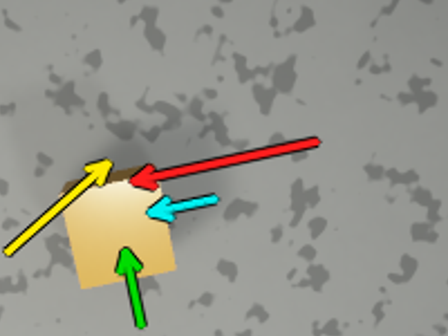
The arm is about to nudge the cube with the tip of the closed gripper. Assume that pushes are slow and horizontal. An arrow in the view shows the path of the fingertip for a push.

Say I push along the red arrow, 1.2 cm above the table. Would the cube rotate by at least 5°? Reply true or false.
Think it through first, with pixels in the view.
The push goes from (316, 141) to (134, 181).
In the view, it goes mostly left.
The center of mass is at (118, 223).
The push's line passes above the center of mass.
Pushing left, above the center of mass, turns it counterclockwise.
Answer: true
